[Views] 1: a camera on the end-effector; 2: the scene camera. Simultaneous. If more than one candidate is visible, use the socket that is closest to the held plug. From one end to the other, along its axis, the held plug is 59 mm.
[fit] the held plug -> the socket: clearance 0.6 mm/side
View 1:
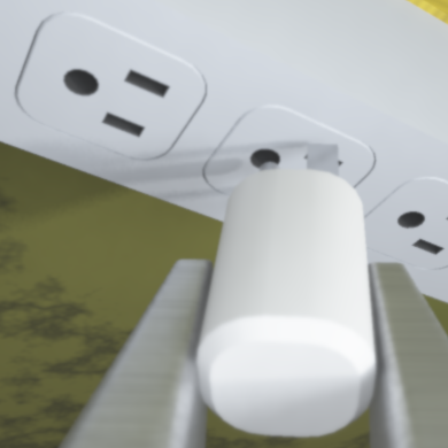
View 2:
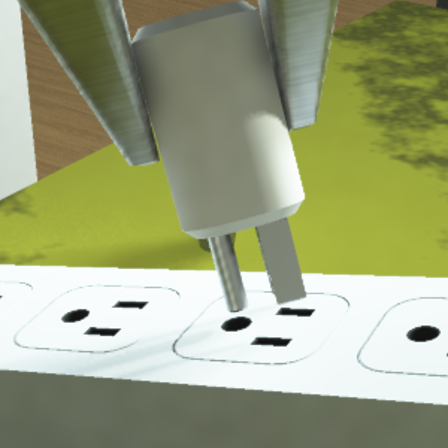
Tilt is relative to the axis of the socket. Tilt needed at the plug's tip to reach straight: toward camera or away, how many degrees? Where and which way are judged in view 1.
Toward, 15°
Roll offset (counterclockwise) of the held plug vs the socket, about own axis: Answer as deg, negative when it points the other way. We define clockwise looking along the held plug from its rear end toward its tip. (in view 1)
32
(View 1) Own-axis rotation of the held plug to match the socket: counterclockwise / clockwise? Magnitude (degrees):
Clockwise, 32°
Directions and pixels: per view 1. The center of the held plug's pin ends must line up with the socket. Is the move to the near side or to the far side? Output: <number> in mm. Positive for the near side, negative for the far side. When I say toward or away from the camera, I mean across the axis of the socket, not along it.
-3
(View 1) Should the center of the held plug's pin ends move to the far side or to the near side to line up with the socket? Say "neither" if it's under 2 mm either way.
Far side
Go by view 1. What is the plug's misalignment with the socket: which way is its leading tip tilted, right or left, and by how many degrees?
Right, 3 degrees
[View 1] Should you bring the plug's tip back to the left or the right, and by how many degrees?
The left, 3°
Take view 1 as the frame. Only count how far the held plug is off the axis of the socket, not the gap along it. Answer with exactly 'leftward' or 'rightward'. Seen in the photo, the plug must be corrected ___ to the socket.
leftward
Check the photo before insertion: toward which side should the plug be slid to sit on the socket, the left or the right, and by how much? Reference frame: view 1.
The left, 2 mm
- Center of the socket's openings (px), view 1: (288, 168)
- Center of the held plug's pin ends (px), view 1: (297, 171)
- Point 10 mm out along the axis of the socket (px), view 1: (288, 203)
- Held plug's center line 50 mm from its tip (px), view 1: (287, 343)
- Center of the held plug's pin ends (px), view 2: (265, 302)
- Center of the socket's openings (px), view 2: (261, 325)
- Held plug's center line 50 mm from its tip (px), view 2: (203, 63)
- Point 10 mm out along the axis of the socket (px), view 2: (252, 282)
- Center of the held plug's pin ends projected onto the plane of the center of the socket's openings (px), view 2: (268, 317)
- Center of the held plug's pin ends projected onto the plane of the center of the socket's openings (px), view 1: (297, 159)
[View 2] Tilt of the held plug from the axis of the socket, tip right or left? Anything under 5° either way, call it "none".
none
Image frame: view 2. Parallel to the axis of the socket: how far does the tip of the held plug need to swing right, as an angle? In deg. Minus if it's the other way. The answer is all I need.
-4
